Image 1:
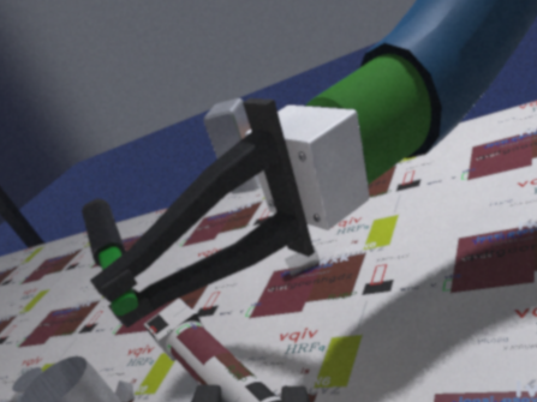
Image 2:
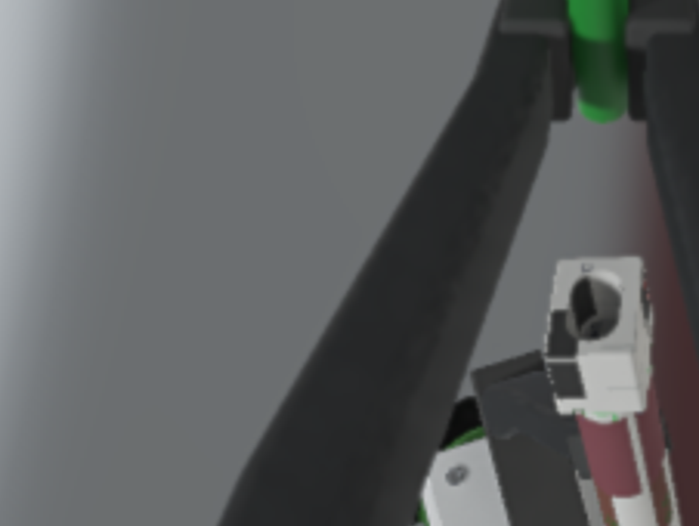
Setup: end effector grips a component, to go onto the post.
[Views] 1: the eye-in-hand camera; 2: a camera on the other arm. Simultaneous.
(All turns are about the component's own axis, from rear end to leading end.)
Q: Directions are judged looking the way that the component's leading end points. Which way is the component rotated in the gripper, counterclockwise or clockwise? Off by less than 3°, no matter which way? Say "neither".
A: counterclockwise
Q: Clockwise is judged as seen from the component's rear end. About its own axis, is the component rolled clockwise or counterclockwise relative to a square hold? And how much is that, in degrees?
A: counterclockwise, 20°
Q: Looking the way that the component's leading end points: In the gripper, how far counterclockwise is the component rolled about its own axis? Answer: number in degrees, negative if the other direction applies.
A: 20
